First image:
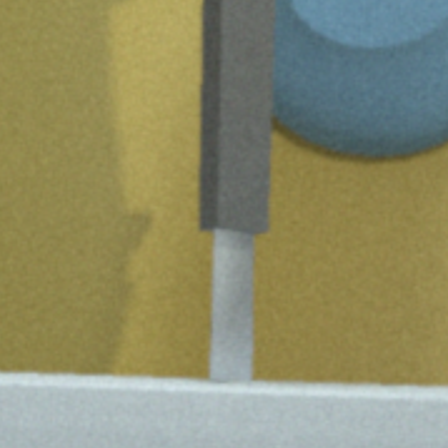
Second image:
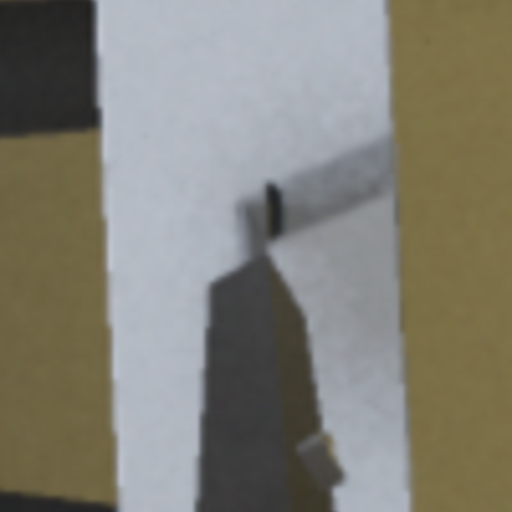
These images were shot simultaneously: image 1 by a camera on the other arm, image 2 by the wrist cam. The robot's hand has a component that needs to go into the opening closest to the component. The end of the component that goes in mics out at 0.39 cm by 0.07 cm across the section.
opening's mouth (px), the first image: (222, 382)
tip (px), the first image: (229, 380)
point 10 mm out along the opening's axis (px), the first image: (220, 266)
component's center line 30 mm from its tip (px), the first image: (236, 56)
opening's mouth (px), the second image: (274, 211)
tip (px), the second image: (253, 222)
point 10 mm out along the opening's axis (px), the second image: (278, 261)
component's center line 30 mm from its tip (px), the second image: (264, 432)
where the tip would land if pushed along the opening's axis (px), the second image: (253, 221)
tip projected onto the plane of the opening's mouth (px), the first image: (229, 383)

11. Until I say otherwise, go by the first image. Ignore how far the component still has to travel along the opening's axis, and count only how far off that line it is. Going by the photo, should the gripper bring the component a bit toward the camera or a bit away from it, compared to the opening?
A bit away from the camera, 1.7 mm.

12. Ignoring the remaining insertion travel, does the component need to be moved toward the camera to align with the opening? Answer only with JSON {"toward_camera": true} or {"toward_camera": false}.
{"toward_camera": false}

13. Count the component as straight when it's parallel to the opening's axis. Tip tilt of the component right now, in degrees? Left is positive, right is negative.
+3°

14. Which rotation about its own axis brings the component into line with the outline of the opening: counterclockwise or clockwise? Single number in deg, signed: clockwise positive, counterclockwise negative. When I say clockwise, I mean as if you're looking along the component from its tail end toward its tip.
27

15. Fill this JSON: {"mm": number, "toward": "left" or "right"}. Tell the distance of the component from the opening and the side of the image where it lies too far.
{"mm": 0.6, "toward": "right"}

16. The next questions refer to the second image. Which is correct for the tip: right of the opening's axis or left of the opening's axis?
left

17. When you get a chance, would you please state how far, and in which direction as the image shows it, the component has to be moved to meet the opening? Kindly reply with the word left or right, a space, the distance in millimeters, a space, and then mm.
right 1.6 mm
